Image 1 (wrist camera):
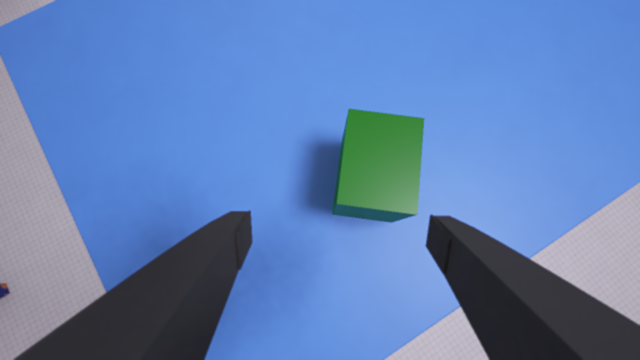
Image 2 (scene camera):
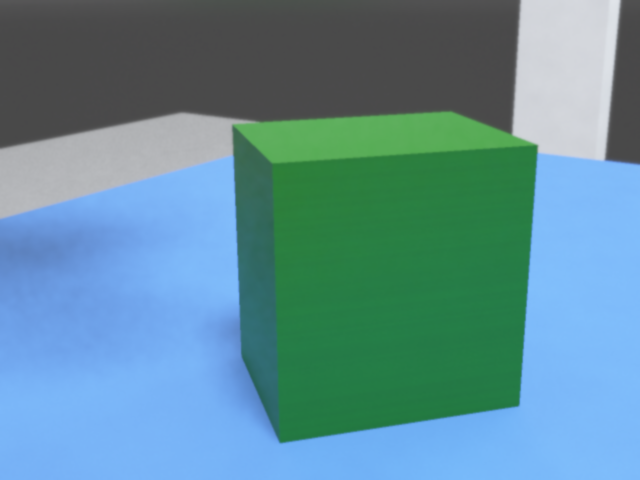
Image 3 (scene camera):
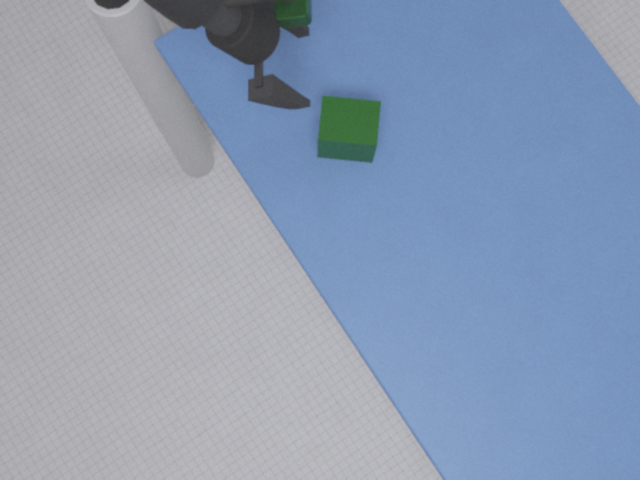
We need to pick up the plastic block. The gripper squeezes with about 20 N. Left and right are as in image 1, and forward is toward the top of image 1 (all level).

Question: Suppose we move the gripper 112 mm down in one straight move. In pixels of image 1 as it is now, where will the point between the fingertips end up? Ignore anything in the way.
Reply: [331, 235]

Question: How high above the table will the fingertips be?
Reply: 65 mm

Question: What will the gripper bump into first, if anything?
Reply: Nothing

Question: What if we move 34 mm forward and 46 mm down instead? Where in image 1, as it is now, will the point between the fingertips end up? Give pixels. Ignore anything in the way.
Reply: [334, 181]

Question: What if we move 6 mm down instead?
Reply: [338, 229]
